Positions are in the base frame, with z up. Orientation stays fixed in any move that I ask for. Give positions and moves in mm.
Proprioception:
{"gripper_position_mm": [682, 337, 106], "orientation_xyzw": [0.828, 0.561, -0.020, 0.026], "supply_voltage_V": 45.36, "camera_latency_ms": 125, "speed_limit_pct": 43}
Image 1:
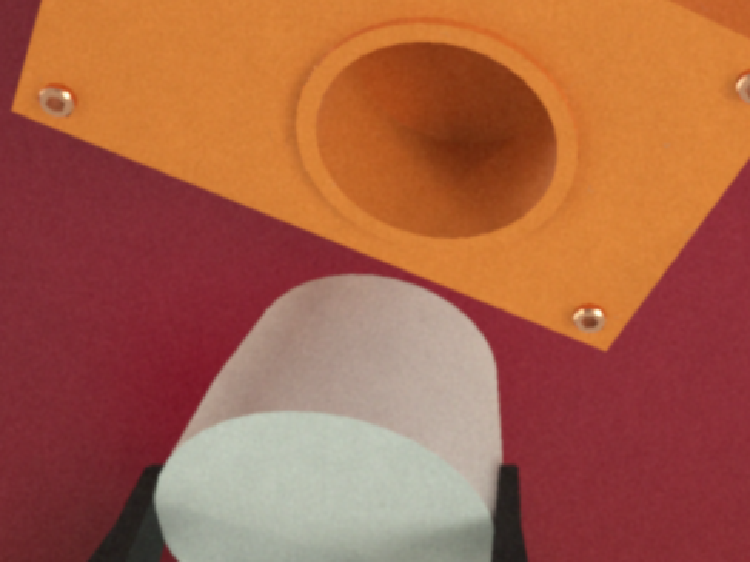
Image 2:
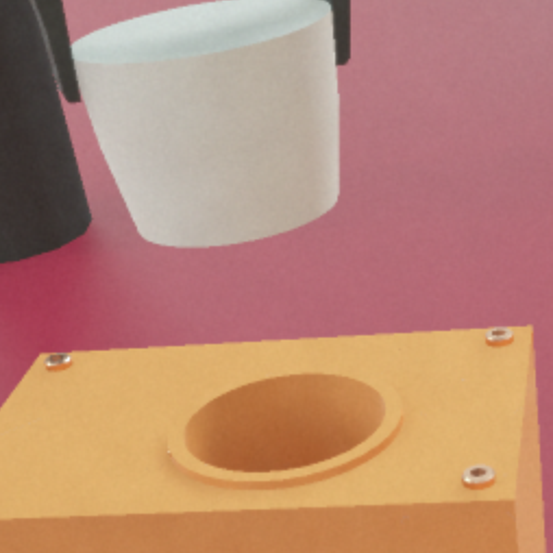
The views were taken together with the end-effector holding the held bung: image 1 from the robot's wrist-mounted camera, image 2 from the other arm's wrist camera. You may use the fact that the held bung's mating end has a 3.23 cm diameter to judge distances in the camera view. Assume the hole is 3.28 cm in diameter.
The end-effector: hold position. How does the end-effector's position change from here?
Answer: [0, 0, 0]
